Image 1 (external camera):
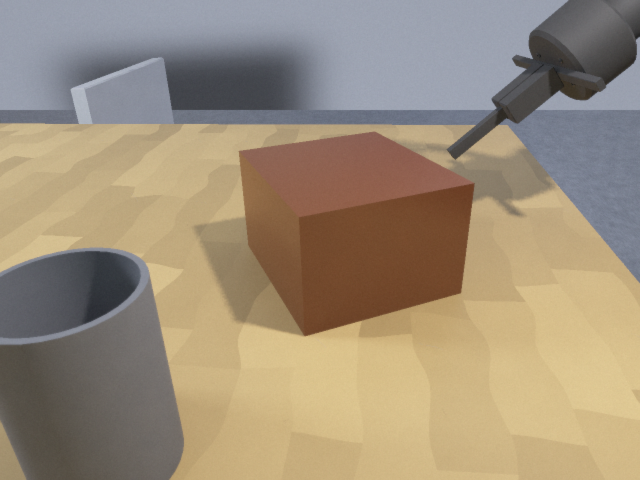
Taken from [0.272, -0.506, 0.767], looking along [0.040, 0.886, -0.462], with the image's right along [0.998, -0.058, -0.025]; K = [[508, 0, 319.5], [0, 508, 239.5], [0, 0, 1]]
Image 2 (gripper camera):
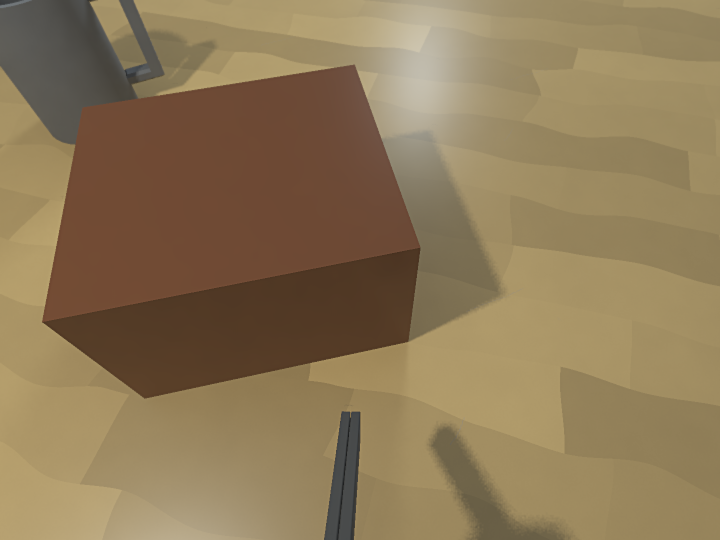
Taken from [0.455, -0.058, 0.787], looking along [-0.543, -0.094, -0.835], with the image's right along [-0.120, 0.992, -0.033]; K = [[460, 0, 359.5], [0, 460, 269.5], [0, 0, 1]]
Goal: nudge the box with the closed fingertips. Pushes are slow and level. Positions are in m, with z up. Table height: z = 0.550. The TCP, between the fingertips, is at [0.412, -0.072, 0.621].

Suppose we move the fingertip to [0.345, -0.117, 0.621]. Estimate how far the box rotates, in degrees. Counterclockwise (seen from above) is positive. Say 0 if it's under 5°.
0

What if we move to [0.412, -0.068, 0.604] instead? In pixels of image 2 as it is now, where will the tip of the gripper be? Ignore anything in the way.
[363, 436]

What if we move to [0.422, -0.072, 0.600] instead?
[350, 466]
